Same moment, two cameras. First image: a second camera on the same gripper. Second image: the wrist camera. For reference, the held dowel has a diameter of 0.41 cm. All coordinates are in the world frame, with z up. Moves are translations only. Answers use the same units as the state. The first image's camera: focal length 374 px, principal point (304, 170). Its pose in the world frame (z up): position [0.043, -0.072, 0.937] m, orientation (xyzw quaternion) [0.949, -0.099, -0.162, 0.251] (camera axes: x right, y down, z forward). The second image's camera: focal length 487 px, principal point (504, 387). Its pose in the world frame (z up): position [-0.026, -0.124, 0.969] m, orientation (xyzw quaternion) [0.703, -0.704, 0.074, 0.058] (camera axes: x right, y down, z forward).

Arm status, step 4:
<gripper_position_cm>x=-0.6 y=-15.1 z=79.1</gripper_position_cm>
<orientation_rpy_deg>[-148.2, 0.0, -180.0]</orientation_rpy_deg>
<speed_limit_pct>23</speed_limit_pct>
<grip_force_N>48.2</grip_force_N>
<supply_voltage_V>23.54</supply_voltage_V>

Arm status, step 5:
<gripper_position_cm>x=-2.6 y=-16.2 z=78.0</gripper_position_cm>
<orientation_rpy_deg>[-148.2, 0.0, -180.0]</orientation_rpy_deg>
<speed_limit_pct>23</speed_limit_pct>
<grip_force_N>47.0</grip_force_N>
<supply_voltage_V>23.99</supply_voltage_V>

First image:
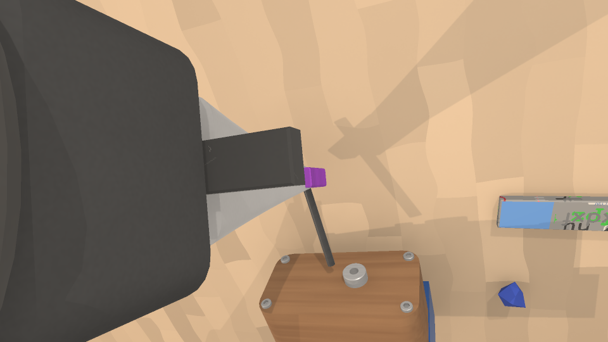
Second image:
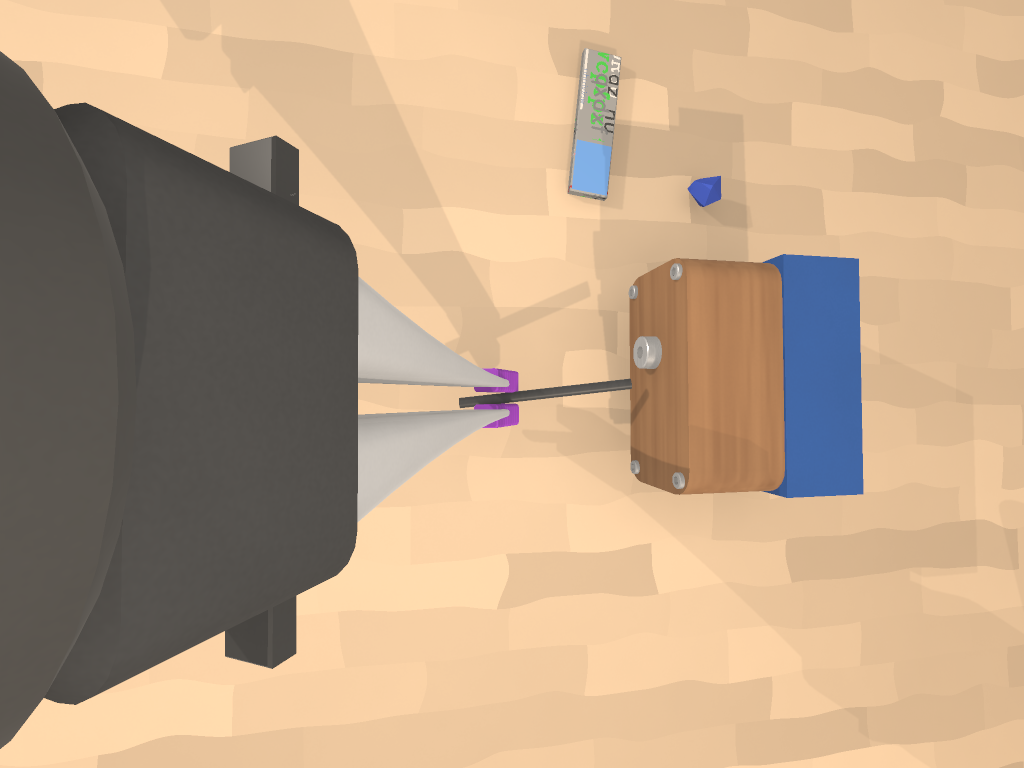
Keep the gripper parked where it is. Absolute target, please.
x=-2.6 y=-16.2 z=78.0

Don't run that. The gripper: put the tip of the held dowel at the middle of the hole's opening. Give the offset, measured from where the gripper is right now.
x=1.2 y=-0.3 z=0.2

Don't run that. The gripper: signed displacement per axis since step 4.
x=-2.0 y=-1.1 z=-1.1

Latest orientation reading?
[-148.2, 0.0, -180.0]
